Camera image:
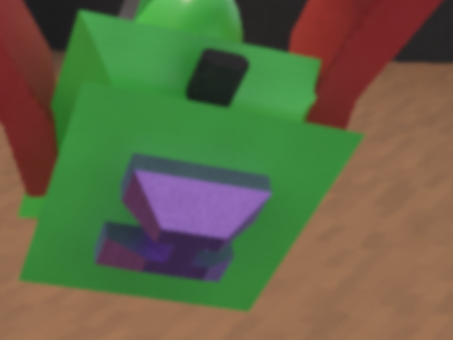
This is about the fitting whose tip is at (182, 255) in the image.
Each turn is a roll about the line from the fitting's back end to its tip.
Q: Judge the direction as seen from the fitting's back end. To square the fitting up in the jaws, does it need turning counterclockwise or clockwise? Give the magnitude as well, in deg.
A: 19° clockwise
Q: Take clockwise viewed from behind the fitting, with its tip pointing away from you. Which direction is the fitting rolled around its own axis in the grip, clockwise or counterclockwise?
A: counterclockwise
